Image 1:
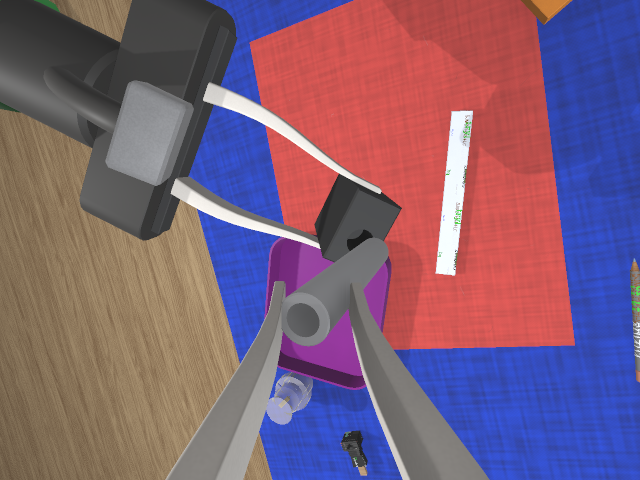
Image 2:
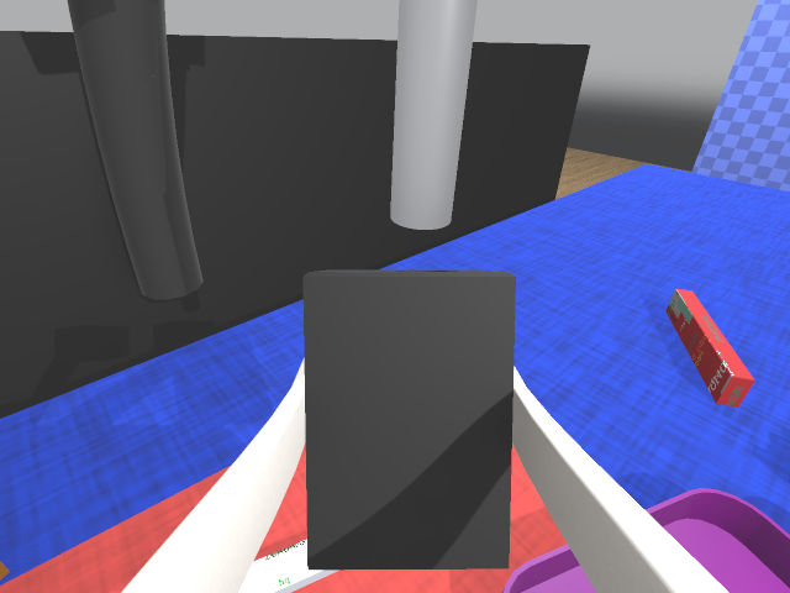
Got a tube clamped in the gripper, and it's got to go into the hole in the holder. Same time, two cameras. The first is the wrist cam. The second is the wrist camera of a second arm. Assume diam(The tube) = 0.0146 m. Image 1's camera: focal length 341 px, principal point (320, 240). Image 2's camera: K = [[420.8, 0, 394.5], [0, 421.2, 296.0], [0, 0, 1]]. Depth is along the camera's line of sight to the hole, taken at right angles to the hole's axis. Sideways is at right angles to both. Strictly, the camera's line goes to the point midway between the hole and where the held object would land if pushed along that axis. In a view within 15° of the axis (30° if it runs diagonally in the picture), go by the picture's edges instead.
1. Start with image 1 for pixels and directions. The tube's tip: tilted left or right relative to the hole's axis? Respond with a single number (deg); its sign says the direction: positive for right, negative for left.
16
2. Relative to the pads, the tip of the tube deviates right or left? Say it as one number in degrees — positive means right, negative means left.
22
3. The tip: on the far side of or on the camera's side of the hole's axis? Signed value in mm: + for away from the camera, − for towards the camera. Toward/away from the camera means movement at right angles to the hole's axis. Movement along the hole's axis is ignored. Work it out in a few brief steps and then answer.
Image 1: tip at (374, 251), hole at (360, 242)
Image 2: tip at (420, 217), hole at (427, 270)
Let g be the gap along the axis, d the offset away from image 1's camera, and s the offset to the right in image 1
s ≈ 3.4 mm
In image 1 it looks 7.6 mm out along the axis: 0.4 g + 0.92 d - 0.02 s = 7.6
In image 2 it looks 12.8 mm out along the axis: 1.0 g + 0.02 d + 0.01 s = 12.8
Solving: g = 12.7 mm, d = 2.8 mm
So: 2.8
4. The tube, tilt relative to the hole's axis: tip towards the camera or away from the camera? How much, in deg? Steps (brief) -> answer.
Tip at (374, 251)
50 mm back along its center line: (346, 277)
If it were straight, that would be at (406, 302)
The difference has a component of 43.0 px towards the camera
At about 2.36 px/mm, that's 43.0 / 2.36 = 18.2 mm
Its back end leans asin(18.2 / 50) = 21° that way, so its tip points away from the camera
So: away, 21°
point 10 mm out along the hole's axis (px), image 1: (364, 249)
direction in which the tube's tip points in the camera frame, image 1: [0.35, -0.16, 0.92]
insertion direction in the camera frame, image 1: [-0.09, -0.34, 0.94]
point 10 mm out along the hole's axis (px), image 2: (427, 227)
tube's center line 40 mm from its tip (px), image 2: (436, 19)
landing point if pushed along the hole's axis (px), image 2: (420, 270)
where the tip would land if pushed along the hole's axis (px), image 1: (368, 243)
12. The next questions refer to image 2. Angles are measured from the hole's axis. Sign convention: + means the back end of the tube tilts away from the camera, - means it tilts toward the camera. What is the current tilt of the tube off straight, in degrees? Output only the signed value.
-27
